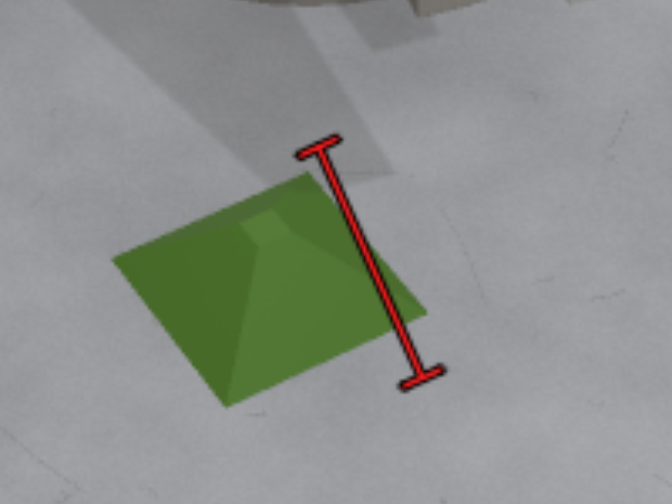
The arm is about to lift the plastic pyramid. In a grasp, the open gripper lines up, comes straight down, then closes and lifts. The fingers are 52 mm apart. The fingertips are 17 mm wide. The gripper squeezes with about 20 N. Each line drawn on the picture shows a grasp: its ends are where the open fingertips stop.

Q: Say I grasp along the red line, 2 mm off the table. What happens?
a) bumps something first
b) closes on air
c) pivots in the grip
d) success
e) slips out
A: e
